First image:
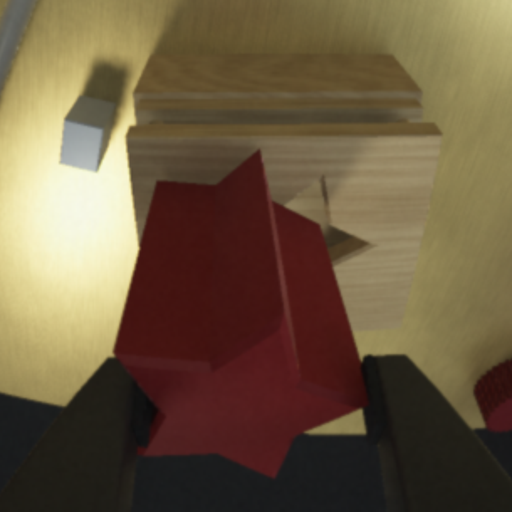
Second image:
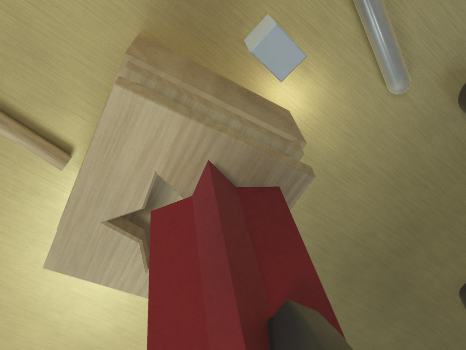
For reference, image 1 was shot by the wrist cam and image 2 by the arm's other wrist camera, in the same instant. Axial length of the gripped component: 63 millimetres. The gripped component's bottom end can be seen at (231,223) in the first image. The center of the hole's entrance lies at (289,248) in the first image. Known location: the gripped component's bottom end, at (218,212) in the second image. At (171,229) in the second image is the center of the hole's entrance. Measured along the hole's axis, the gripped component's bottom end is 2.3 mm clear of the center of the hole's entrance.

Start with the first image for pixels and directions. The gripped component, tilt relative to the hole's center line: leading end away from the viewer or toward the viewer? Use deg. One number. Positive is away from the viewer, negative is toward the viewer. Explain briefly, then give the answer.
If it were straight, the gripped component would be seen about 36° from end-on
It's seen about 30° from end-on
Its rear end leans 36 - 30 = 6° toward the viewer, so its leading end points away from the viewer
Final answer: 6
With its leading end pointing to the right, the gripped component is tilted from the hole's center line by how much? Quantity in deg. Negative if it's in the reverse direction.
-1
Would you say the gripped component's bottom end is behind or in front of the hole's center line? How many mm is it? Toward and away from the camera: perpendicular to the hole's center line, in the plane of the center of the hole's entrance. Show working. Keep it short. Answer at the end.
The first image: leading end at (231,223), hole at (289,248)
The second image: leading end at (218,212), hole at (171,229)
Let g be the gap along the axis, d the offset away from the first image's camera, and s the offset to the right in the first image
s ≈ -14.7 mm
In the first image it looks -8.3 mm out along the axis: 0.63 g + 0.77 d + 0.06 s = -8.3
In the second image it looks -7.0 mm out along the axis: 0.64 g - 0.2 d + 0.74 s = -7.0
Solving: g = 2.4 mm, d = -11.6 mm
Final answer: 11.6 mm in front
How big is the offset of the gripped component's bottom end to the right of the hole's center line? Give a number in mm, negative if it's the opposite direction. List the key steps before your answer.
Leading end at (231,223), hole at (289,248)
Gap along the axis ≈ 2.3 mm
Pushed straight in, it lands at (231,218)
Its miss has a component of 55.5 px to the left
Scale that way ≈ 3.78 px/mm
Offset = 55.5 / 3.78 = 14.7 mm
Final answer: -14.7
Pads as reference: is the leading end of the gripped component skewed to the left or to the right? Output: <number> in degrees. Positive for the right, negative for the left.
-2
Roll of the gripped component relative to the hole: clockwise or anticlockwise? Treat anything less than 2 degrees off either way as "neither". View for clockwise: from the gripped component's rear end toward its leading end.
neither
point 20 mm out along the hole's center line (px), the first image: (296,299)
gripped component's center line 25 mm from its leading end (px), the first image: (232,281)
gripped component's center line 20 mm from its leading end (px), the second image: (226,255)
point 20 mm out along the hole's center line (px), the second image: (167,271)
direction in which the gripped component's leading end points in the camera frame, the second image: [-0.15, -0.58, 0.80]
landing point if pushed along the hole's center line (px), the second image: (217,208)
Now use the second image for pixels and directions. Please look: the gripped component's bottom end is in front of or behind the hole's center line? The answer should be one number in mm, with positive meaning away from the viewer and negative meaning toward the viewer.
-9.7
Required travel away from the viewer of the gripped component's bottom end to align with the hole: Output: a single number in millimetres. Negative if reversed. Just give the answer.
9.7
